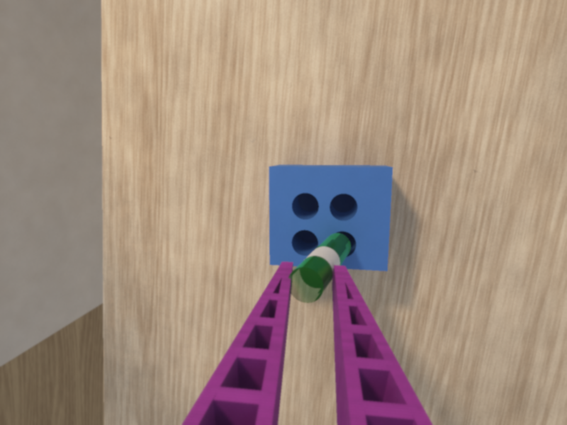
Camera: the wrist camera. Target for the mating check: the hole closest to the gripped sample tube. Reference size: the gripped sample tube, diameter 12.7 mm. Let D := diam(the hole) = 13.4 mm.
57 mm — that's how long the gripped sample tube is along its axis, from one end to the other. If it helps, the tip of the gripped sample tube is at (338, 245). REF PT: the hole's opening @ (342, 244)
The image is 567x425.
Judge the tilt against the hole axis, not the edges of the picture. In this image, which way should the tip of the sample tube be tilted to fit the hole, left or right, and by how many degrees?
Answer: Left, 10.5 degrees
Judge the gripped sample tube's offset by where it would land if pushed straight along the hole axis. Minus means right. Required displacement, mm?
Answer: -2 mm
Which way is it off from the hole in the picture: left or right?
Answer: Left
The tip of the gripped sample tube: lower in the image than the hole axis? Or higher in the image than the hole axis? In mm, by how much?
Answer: 0 mm
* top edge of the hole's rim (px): (342, 231)
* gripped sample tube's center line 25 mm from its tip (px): (326, 259)
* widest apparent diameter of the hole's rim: 27 px
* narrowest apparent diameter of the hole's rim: 26 px
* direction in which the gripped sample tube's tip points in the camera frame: [0.34, -0.15, 0.93]
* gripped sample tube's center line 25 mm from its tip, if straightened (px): (337, 260)
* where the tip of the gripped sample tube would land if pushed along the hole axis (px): (338, 244)
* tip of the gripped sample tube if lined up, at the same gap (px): (342, 245)
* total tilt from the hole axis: 10.5°
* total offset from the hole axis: 2 mm
